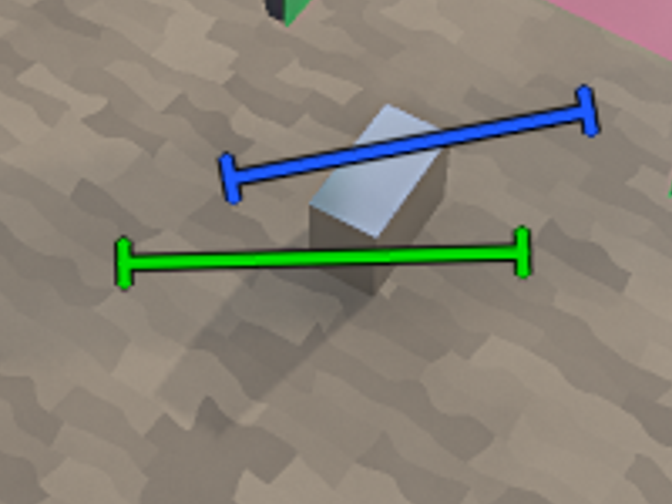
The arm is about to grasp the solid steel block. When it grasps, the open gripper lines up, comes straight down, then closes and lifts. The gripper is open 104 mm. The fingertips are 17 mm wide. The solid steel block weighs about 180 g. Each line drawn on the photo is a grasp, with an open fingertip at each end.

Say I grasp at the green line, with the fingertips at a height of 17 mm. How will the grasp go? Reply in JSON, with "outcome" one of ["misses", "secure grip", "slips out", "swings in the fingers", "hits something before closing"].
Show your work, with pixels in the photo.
Open fingertips: (124, 263) and (522, 252)
Way in: clear.
The fingers overlap it by 12 mm from their tips.
They meet a corner or a slope.
That's too steep for friction to hold.
Answer: {"outcome": "slips out"}
